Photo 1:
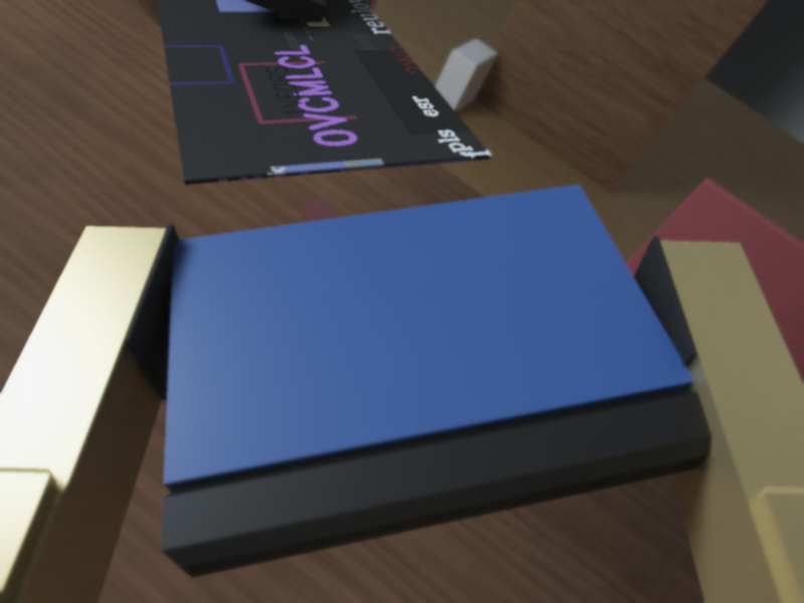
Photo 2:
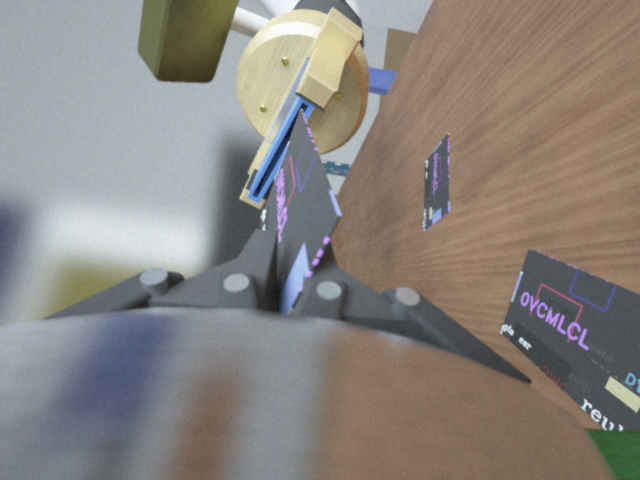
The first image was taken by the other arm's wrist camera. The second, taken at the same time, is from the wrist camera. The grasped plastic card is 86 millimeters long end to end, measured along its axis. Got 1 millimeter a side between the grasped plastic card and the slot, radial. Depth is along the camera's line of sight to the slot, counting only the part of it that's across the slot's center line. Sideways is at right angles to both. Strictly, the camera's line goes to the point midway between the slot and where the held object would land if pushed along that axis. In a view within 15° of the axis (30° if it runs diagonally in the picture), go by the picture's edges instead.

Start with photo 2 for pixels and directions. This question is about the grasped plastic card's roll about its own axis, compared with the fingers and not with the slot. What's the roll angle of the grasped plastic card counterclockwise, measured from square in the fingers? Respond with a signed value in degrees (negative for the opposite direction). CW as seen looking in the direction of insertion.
-17

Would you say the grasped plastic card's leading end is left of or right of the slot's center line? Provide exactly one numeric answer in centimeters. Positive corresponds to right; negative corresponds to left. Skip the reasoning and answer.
+0.27

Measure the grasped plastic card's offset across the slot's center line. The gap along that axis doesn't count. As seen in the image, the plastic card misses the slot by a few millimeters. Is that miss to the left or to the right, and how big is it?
To the right, 2.7 mm

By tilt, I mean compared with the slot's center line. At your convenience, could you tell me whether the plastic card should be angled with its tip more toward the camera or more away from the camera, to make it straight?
Toward

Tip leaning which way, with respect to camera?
Away from the camera.

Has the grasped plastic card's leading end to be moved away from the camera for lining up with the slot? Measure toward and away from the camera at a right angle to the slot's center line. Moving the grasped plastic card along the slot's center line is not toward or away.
Yes

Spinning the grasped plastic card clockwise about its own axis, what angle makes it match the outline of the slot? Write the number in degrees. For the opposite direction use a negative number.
+8
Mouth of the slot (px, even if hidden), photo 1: (387,228)
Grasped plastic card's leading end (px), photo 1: (351,169)
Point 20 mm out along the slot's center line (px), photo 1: (365,147)
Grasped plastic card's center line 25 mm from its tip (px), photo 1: (317,103)
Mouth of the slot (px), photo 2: (277,155)
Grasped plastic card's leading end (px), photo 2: (279,168)
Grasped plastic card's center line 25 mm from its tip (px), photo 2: (281,193)
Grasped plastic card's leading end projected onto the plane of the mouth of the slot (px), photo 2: (284,153)
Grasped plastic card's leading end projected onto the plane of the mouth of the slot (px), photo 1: (367,241)

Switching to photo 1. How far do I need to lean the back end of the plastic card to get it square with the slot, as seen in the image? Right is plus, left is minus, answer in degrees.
8°

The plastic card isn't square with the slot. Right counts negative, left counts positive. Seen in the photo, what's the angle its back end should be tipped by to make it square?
-8°
